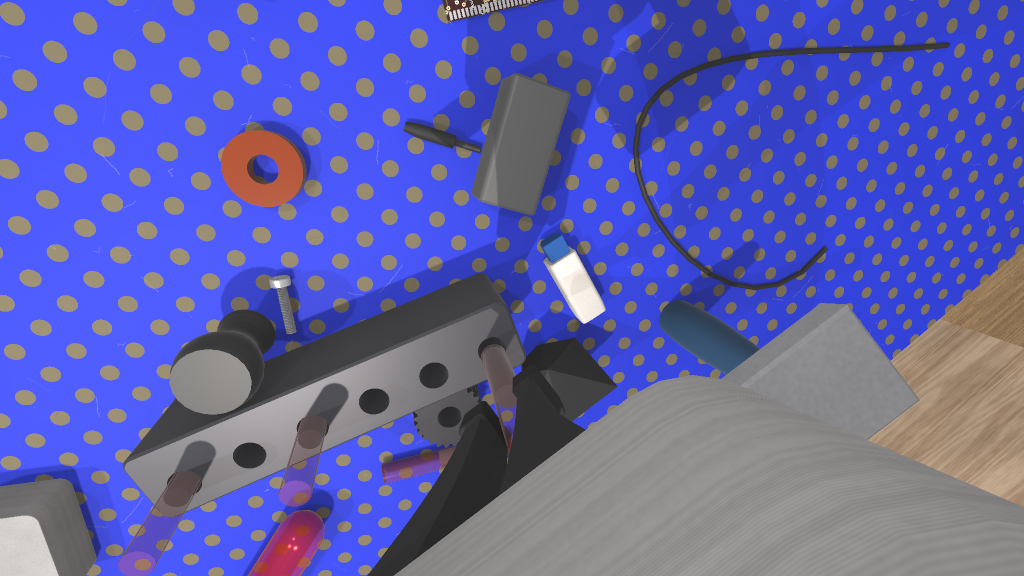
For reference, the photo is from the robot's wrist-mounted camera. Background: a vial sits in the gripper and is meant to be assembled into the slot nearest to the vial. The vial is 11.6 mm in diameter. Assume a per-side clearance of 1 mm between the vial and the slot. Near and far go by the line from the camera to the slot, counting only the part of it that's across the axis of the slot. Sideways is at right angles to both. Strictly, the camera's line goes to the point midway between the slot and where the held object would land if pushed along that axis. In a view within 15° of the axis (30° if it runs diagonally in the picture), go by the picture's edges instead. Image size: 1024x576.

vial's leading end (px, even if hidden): [493, 355]
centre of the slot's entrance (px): [492, 350]
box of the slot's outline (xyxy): [477, 337, 506, 363]
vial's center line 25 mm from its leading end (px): [501, 377]
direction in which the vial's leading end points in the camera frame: [-0.17, -0.22, 0.96]
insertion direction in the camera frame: [-0.23, -0.30, 0.92]
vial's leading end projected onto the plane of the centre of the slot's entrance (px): [491, 350]
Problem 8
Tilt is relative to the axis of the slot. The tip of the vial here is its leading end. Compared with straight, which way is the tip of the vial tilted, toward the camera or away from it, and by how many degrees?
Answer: Away from the camera, 6°
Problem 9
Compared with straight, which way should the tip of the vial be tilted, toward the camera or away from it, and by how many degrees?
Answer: Toward the camera, 6°
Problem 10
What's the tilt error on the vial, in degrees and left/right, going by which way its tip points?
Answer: 2° right
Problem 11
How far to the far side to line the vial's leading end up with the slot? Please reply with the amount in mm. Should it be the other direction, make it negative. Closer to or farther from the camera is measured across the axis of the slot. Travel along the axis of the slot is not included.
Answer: -0.1
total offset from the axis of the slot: 0.4 mm
